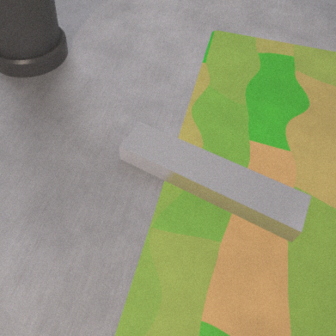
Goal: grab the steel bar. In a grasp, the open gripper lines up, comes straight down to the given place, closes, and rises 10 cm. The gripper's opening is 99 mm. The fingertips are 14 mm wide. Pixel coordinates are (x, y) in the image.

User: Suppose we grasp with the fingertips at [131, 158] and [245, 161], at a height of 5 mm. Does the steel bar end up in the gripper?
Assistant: No
